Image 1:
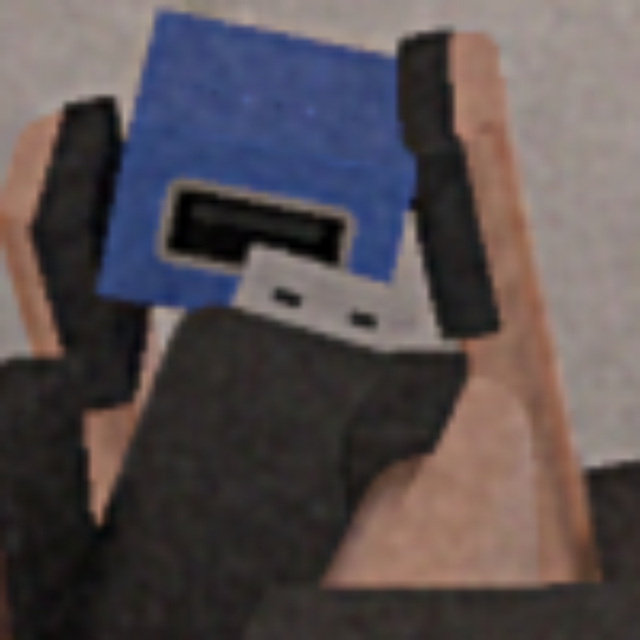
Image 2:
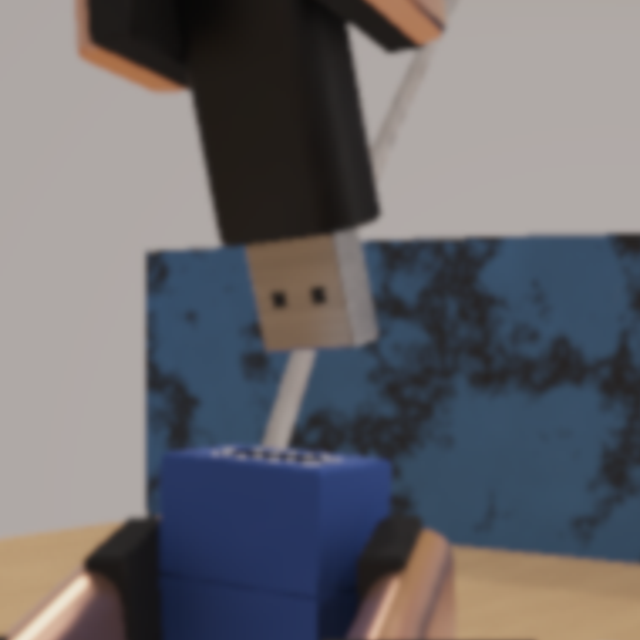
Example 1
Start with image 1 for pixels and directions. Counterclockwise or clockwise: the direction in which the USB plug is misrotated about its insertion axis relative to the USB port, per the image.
clockwise
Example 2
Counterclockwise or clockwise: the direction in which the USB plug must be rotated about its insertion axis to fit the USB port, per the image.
counterclockwise
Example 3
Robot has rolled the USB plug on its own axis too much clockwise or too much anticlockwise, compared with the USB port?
clockwise
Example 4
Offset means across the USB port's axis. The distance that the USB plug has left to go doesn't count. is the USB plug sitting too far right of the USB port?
yes
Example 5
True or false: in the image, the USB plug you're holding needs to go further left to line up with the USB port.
True
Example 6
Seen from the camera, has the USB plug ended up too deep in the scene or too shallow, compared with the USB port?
Too deep
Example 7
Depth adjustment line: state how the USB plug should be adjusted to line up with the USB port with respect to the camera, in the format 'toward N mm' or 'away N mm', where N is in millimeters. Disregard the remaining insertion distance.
toward 0.8 mm
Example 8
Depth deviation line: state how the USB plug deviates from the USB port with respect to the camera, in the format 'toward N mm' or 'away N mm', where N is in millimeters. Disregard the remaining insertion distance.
away 0.8 mm
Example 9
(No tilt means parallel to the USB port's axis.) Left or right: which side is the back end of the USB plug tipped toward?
Left
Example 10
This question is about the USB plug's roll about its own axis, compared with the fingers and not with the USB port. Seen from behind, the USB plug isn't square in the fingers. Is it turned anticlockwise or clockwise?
clockwise
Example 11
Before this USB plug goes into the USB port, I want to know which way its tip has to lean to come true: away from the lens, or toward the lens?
Away from the lens
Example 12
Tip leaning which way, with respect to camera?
Toward the camera.
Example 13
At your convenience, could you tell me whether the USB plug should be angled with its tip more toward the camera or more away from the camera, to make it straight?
Away
